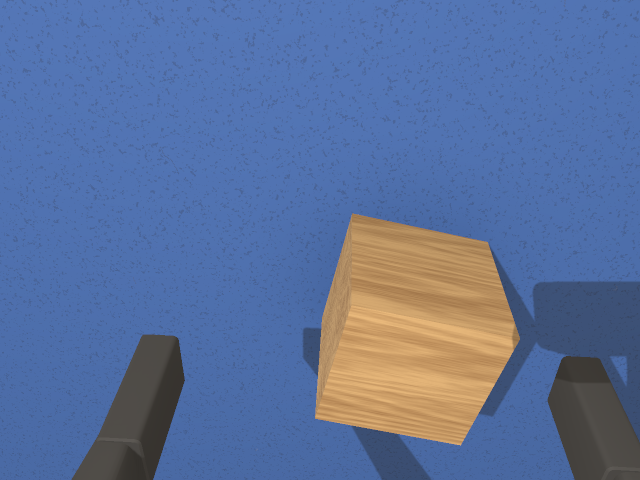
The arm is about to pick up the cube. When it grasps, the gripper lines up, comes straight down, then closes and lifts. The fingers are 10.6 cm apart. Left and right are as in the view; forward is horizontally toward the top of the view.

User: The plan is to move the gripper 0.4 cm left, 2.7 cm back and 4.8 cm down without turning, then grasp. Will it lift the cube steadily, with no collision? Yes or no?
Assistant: Yes

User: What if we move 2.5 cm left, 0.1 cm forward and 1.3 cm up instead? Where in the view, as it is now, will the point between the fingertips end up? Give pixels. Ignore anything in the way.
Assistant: (272, 398)

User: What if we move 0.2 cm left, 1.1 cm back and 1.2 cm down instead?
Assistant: (359, 365)

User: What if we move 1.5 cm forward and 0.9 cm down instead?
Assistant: (368, 308)

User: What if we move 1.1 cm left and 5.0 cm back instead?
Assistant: (325, 474)

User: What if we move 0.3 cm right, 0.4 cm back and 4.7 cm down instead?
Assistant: (371, 279)

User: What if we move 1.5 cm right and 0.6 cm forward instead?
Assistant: (421, 354)

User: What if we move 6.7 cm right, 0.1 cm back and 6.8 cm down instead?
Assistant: (542, 244)
